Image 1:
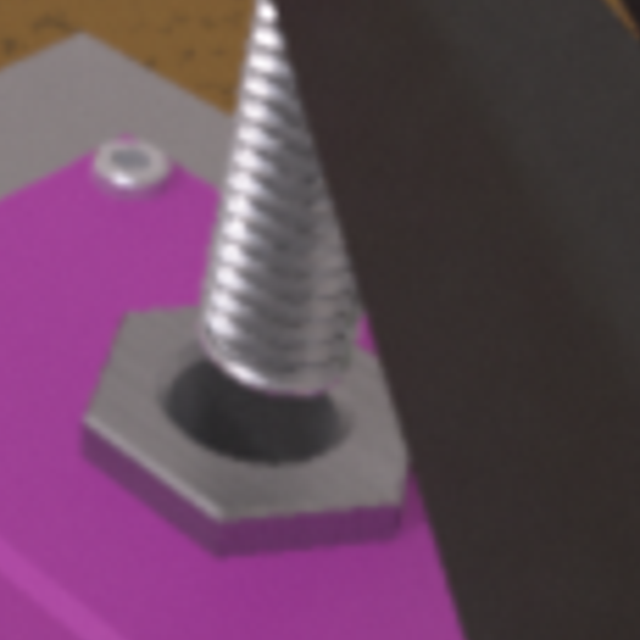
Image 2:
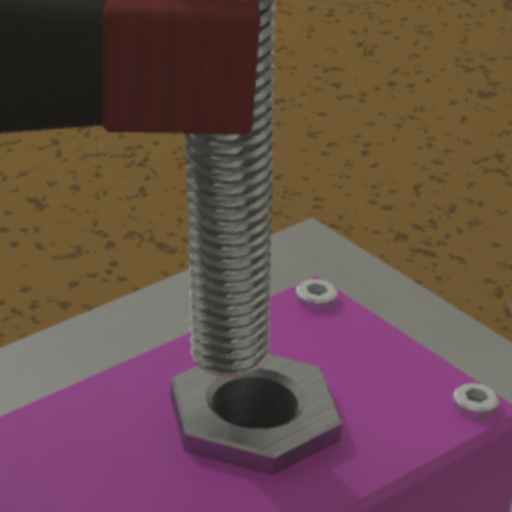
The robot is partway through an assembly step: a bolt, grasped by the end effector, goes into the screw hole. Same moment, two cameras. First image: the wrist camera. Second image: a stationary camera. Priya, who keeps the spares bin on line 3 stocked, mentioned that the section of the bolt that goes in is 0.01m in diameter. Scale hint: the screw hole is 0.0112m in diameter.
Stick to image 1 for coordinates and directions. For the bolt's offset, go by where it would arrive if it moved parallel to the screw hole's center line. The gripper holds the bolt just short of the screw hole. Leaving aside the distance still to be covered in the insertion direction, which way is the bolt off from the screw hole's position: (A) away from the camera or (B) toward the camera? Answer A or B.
B

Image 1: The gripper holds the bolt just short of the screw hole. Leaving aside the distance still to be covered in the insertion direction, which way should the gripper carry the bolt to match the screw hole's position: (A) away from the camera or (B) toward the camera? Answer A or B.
A

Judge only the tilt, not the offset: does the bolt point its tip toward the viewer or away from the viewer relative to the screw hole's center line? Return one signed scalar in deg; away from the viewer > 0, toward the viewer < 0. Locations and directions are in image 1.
3
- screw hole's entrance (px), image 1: [254, 398]
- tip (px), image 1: [273, 344]
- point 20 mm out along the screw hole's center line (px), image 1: [273, 132]
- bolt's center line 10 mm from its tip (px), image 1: [298, 215]
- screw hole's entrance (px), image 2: [255, 397]
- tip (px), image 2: [230, 353]
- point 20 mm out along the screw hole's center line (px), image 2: [267, 266]
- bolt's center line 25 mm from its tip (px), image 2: [229, 188]
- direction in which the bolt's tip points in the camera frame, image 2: [0.03, 0.70, 0.71]
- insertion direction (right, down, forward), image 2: [-0.03, 0.76, 0.65]
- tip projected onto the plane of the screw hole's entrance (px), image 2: [227, 397]
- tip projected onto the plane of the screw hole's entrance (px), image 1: [266, 436]

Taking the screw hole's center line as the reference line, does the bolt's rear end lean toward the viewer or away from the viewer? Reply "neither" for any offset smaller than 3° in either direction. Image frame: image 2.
toward

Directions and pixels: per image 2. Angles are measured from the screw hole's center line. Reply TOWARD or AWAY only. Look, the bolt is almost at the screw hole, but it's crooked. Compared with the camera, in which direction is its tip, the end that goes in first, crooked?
AWAY
